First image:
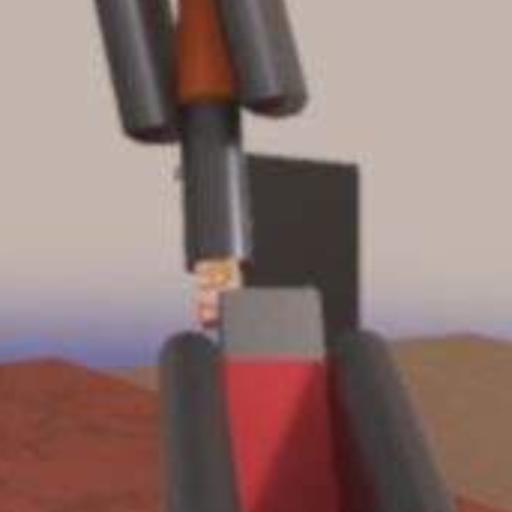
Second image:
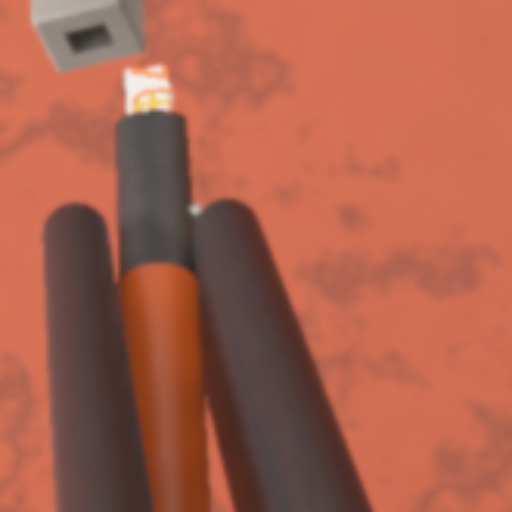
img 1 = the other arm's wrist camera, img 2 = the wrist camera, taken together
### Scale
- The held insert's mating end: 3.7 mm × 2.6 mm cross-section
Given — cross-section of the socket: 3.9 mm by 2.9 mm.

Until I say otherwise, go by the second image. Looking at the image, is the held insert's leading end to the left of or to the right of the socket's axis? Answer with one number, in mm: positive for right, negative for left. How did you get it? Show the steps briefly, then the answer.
Tip at (148,77), socket at (89,38)
Gap along the axis ≈ 1.1 mm
Pushed straight in, it lands at (147,68)
Its miss has a component of 57.1 px right
Scale that way ≈ 11.15 px/mm
Offset = 57.1 / 11.15 = 5.1 mm
Answer: +5.1
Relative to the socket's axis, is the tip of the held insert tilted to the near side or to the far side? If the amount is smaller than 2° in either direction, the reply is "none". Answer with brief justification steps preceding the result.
Tip at (148,77)
30 mm back along its center line: (163,372)
If it were straight, that would be at (169,385)
The difference has a component of 12.9 px to the near side
At about 7.76 px/mm, that's 12.9 / 7.76 = 1.7 mm
Its rear end leans asin(1.7 / 30) = 3° that way, so its tip points to the far side
Answer: far side
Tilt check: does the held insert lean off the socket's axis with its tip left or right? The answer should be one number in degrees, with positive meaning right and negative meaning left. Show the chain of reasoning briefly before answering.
Tip at (148,77)
30 mm back along its center line: (163,372)
If it were straight, that would be at (169,385)
The difference has a component of 6.2 px left
At about 13.49 px/mm, that's 6.2 / 13.49 = 0.5 mm
Its rear end leans asin(0.5 / 30) = 1° that way, so its tip points right
Answer: +1
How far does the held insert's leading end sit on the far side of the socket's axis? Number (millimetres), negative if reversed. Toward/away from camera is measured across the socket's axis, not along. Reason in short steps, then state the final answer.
The second image: tip at (148,77), socket at (89,38)
The first image: tip at (221,324), socket at (266,306)
Let g be the gap along the axis, d the offset away from the second image's camera, and s the offset to the right in the second image
s ≈ 5.1 mm
In the second image it looks 3.5 mm out along the axis: 0.73 g + 0.68 d - 0.02 s = 3.5
In the first image it looks -1.3 mm out along the axis: 0.89 g - 0.44 d - 0.1 s = -1.3
Solving: g = 1.1 mm, d = 4.1 mm
Answer: +4.1
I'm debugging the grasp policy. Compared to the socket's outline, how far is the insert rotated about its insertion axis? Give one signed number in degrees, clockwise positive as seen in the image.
10°
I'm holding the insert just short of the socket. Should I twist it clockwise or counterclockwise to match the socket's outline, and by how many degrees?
Counterclockwise, 10 degrees.
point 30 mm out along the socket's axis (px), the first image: (244,30)
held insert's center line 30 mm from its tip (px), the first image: (206,44)
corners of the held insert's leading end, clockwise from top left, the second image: (125,69), (167,64), (171,85), (130,90)
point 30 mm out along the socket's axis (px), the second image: (98,341)
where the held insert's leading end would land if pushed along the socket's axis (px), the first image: (221,335)
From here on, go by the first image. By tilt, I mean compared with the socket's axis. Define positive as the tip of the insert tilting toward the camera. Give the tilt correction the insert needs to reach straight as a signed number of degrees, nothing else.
3
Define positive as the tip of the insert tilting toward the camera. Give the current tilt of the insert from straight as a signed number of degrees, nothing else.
-3
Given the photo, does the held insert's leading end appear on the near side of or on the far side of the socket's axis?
far side
